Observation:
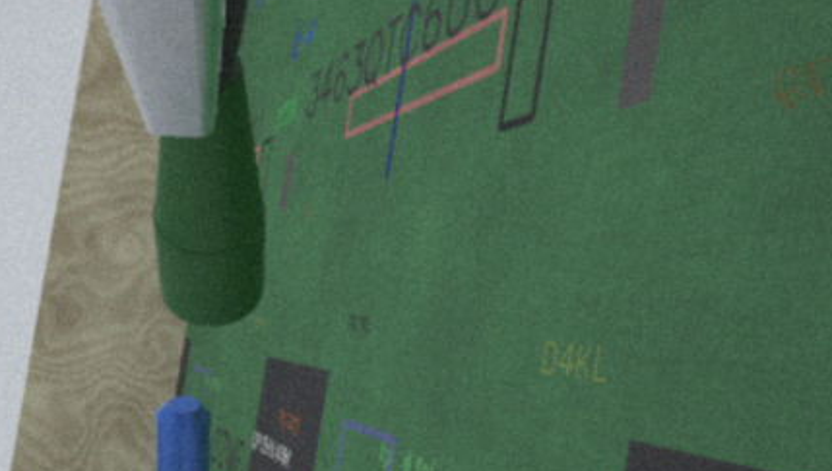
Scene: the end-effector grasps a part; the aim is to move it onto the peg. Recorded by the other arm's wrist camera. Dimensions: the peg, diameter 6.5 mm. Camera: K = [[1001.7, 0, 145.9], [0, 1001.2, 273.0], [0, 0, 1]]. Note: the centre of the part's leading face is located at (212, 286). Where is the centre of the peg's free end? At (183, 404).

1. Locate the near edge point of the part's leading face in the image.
(213, 328)
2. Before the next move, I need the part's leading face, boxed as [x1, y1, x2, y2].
[160, 247, 263, 328]
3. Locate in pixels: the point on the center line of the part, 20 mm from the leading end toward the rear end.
(206, 160)
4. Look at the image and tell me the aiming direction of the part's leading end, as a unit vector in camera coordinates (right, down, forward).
[0.08, 0.63, 0.77]
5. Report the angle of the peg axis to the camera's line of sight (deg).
61°
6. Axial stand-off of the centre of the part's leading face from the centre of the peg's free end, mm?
13.7 mm
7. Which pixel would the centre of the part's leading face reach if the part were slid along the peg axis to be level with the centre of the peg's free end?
(209, 393)
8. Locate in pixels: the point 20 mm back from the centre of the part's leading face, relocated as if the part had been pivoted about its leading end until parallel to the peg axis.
(215, 112)
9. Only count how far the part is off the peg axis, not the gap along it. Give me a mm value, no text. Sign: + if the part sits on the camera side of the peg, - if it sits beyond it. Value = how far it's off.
-2.8
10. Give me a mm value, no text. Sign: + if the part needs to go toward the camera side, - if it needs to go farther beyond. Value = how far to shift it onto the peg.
2.8
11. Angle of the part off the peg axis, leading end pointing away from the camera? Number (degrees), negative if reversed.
29
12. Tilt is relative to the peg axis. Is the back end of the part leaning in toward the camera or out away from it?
toward
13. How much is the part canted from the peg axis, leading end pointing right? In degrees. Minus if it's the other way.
3
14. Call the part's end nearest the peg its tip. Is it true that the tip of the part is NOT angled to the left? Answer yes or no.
yes
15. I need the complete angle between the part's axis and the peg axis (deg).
29°
